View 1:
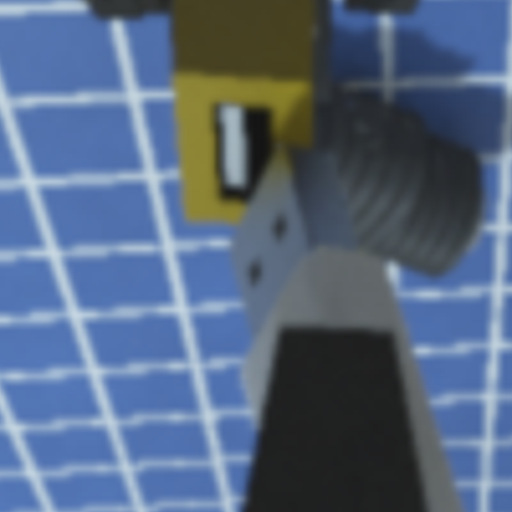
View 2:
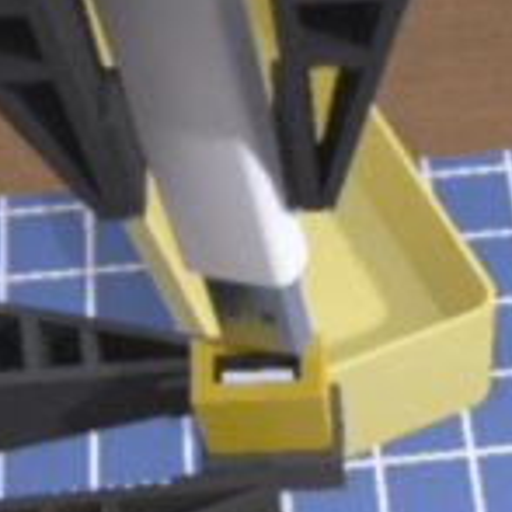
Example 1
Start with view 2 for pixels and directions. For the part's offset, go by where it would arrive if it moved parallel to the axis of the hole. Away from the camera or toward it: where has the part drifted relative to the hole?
Away from it
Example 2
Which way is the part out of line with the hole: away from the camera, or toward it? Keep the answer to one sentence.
It is out of line away from the camera.
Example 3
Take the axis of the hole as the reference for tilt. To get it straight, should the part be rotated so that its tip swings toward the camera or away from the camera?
Away from the camera
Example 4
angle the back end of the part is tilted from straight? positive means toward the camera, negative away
-15°
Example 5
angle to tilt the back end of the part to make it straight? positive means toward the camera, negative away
+15°
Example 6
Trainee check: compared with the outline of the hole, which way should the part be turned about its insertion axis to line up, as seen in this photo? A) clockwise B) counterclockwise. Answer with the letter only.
B
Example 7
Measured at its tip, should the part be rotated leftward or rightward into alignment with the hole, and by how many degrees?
Leftward, 3°
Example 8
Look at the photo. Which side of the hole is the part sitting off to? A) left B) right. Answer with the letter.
B
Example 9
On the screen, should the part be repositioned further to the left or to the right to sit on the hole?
It should be repositioned further to the left.
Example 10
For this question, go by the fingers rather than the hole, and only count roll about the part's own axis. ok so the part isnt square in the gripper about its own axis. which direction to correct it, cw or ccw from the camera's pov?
ccw
